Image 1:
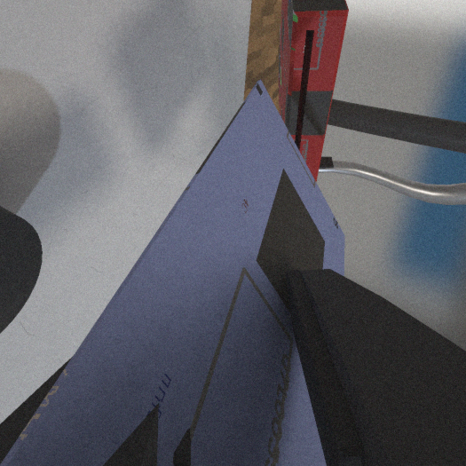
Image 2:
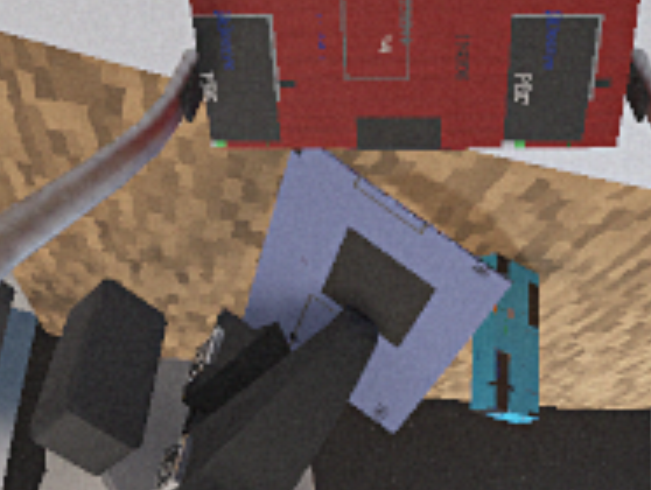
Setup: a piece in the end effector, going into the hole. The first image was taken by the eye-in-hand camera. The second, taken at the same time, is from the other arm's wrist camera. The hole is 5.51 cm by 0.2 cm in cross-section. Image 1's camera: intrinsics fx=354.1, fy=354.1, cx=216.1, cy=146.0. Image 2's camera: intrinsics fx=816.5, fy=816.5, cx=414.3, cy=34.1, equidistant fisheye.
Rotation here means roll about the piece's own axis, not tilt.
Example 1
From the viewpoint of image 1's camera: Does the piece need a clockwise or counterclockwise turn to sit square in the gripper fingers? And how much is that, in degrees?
Clockwise, 26°
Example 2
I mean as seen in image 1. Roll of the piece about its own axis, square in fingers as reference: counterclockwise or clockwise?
Counterclockwise
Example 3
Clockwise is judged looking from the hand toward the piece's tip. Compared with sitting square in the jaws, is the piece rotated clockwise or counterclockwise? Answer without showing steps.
Counterclockwise
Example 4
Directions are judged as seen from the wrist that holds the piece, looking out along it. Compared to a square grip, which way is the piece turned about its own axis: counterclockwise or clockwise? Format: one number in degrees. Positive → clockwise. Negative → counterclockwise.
-26
